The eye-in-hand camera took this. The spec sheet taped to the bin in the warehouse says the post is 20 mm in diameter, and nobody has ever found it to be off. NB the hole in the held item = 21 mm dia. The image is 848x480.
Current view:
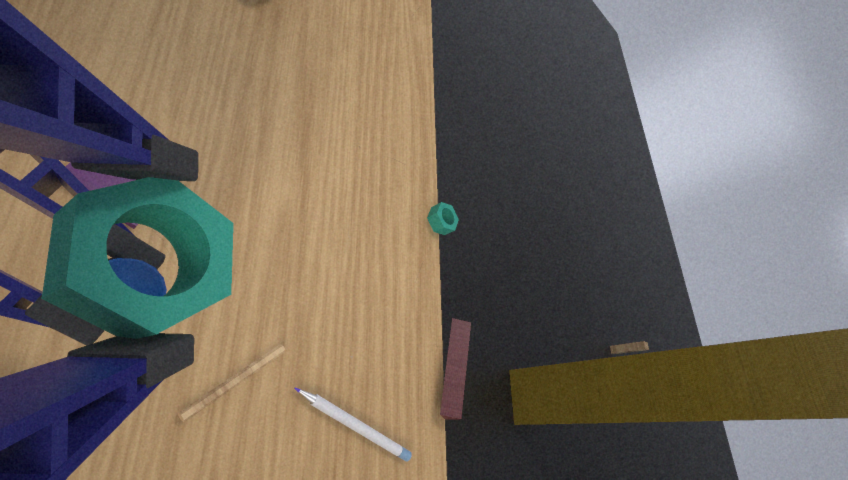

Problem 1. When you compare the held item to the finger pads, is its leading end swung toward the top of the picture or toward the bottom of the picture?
Down

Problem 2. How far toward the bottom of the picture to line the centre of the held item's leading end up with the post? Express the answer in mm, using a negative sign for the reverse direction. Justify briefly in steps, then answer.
Leading end at (132, 264), post at (124, 293)
Gap along the axis ≈ 14.2 mm
Pushed straight on, it lands at (128, 267)
Its miss has a component of 26.9 px toward the top of the picture
Scale that way ≈ 3.74 px/mm
Offset = 26.9 / 3.74 = 7.2 mm
So: 7.2

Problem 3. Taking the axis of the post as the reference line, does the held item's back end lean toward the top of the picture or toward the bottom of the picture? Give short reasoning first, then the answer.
Leading end at (132, 264)
10 mm back along its center line: (149, 255)
If it were straight, that would be at (135, 261)
The difference has a component of 6.5 px toward the top of the picture
At about 4.37 px/mm, that's 6.5 / 4.37 = 1.5 mm
Its back end leans asin(1.5 / 10) = 9° that way, so its leading end points toward the bottom of the picture
So: Up

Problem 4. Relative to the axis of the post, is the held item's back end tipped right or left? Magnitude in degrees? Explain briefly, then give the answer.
Leading end at (132, 264)
10 mm back along its center line: (149, 255)
If it were straight, that would be at (135, 261)
The difference has a component of 13.3 px right
At about 5.24 px/mm, that's 13.3 / 5.24 = 2.5 mm
Its back end leans asin(2.5 / 10) = 14° that way, so its leading end points left
So: 14° right

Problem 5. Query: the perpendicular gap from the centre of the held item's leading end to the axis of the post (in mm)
7.2
